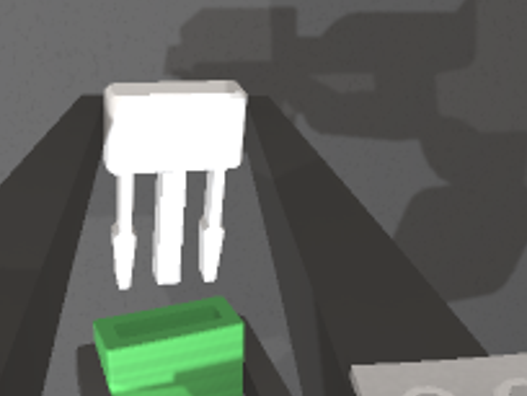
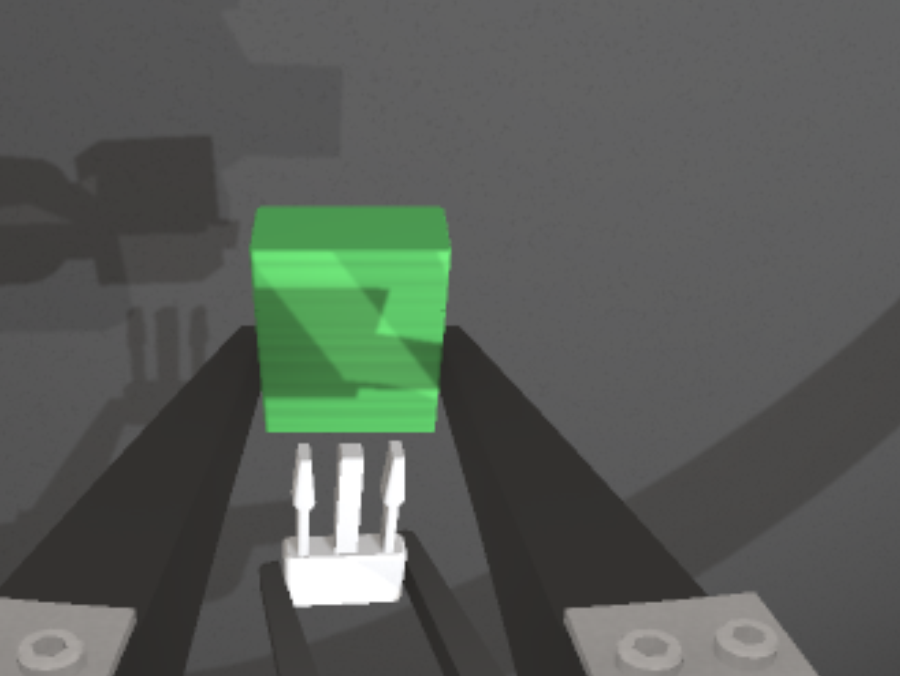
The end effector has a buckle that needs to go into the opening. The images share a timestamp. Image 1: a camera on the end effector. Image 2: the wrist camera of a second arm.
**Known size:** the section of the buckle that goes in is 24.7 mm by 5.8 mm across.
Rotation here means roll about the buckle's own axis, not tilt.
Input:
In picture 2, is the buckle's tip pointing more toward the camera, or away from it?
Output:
toward
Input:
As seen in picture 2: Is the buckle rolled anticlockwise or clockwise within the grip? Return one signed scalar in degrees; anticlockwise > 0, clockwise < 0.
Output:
-13
